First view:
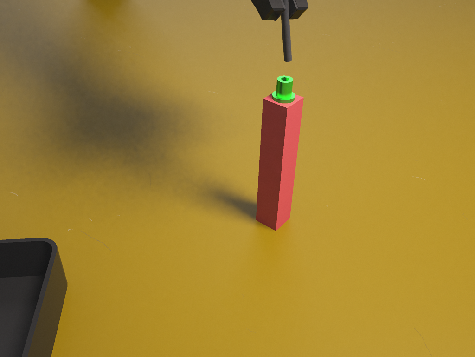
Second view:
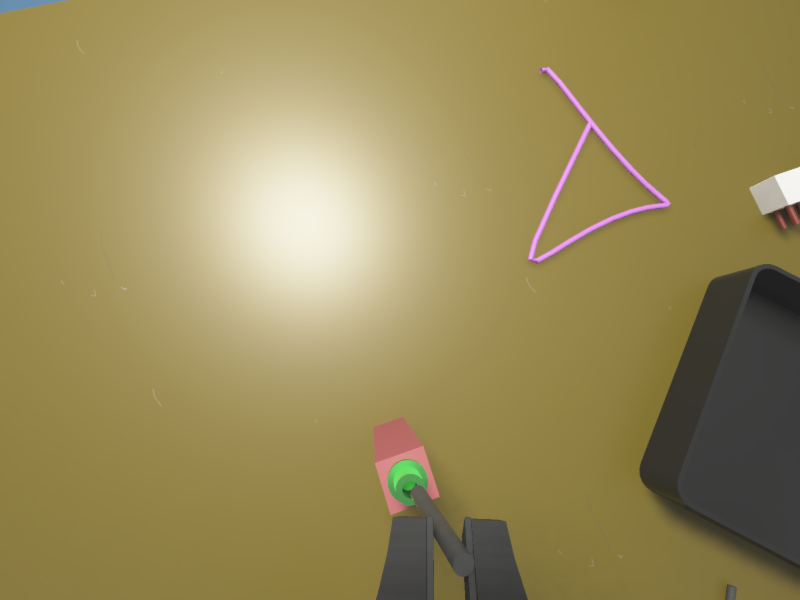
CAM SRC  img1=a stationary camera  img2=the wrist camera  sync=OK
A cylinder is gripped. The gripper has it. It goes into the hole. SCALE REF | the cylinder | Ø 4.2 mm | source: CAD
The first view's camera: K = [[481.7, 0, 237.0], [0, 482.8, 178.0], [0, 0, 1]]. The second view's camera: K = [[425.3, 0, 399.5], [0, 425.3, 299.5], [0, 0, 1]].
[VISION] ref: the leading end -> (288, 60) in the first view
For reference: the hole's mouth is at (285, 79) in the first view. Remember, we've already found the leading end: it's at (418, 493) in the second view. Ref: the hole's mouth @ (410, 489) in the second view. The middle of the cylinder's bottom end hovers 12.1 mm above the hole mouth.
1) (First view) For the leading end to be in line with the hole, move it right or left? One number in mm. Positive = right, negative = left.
-1

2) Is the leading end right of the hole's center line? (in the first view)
Yes
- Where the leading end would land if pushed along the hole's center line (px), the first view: (286, 81)
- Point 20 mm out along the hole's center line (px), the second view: (417, 511)

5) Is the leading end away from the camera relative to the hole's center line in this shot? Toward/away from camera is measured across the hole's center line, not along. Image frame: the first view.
No
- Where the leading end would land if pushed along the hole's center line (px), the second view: (413, 481)
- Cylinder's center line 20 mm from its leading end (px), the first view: (285, 23)
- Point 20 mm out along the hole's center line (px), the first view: (288, 44)
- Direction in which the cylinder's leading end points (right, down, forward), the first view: [0.13, 0.79, 0.60]
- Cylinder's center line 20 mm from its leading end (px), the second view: (438, 525)

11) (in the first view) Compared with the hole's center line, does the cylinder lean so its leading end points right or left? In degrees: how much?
8 deg right

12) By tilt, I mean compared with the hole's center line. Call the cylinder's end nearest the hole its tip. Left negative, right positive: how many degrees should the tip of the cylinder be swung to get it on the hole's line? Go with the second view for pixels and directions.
7°
